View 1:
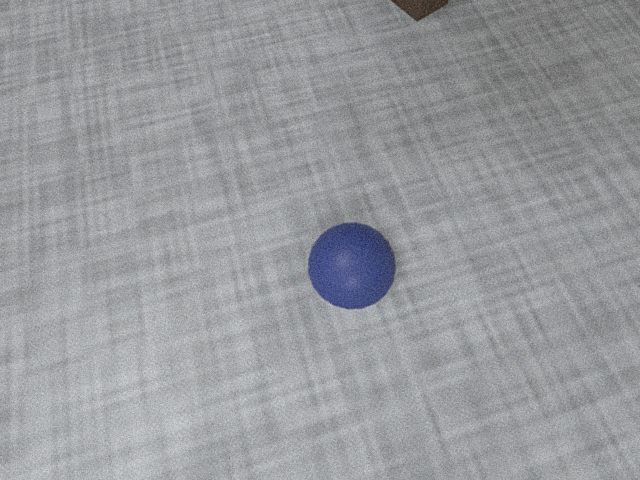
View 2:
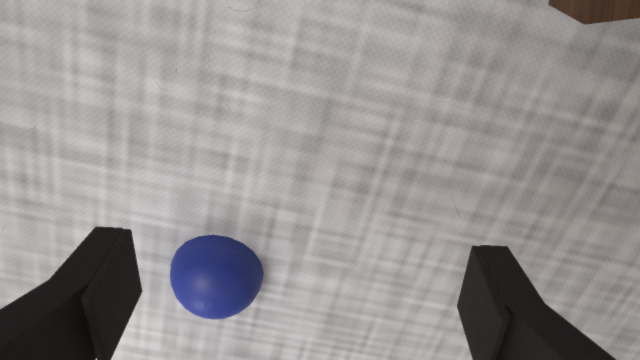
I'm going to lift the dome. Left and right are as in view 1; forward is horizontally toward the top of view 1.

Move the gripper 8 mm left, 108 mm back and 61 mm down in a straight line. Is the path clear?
Yes.
